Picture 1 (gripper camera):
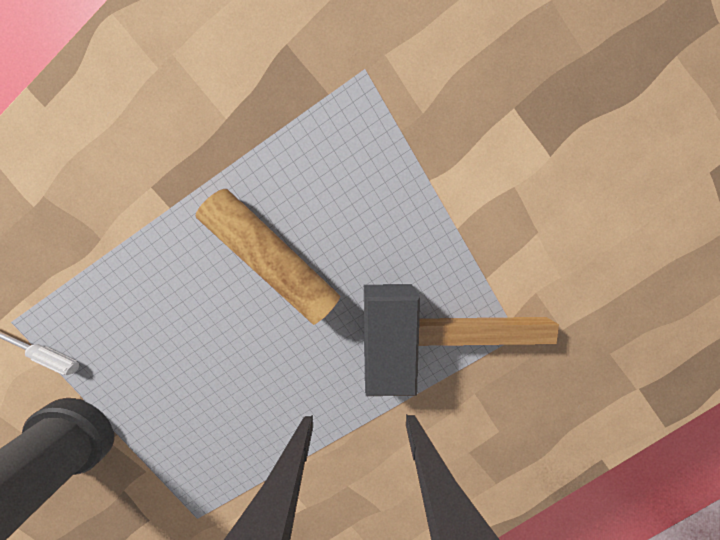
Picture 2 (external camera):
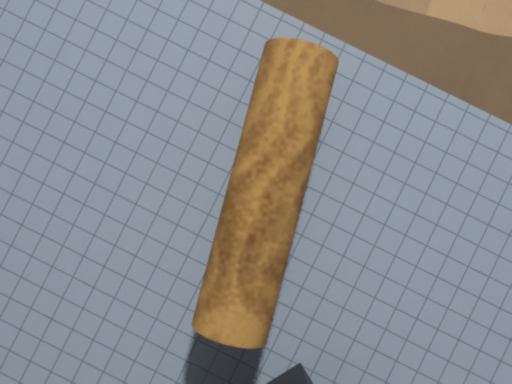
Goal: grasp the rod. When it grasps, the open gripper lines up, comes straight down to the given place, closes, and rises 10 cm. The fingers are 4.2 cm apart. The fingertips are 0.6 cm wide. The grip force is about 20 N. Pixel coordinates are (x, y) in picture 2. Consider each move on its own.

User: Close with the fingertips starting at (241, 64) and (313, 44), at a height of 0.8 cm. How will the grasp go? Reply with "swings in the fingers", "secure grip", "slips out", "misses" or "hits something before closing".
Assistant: slips out

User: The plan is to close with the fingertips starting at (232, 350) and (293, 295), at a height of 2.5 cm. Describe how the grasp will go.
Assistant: It slips out as the fingers close.
